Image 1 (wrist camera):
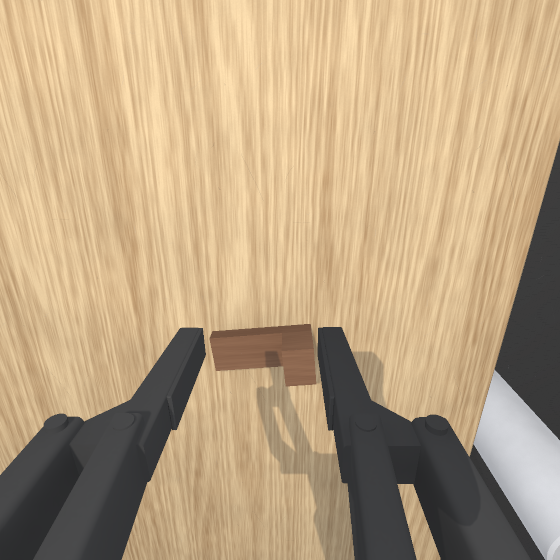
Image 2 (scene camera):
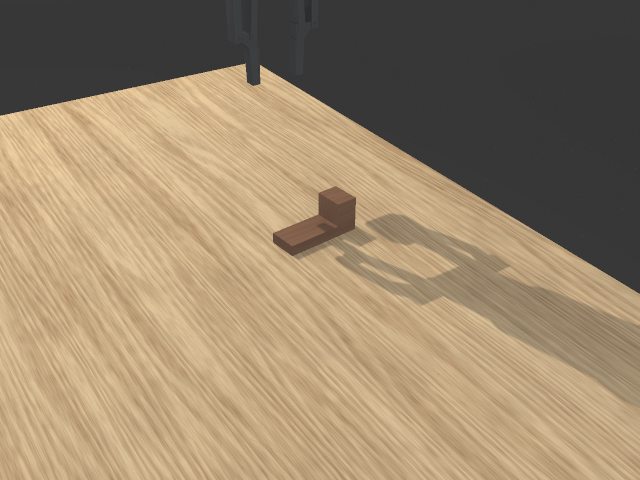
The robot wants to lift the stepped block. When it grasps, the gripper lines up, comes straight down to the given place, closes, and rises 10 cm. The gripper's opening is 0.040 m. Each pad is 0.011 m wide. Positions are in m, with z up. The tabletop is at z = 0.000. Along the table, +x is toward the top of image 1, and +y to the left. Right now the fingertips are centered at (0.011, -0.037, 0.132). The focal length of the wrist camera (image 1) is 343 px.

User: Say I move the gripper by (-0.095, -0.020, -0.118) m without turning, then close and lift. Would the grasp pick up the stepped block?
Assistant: Yes.

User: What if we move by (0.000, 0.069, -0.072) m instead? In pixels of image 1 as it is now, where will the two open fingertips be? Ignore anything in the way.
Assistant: (109, 270) and (181, 269)

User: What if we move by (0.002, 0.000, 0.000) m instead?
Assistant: (204, 337) and (317, 336)

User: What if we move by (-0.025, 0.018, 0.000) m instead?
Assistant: (162, 397) and (267, 397)

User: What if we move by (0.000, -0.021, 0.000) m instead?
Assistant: (262, 342) and (376, 341)
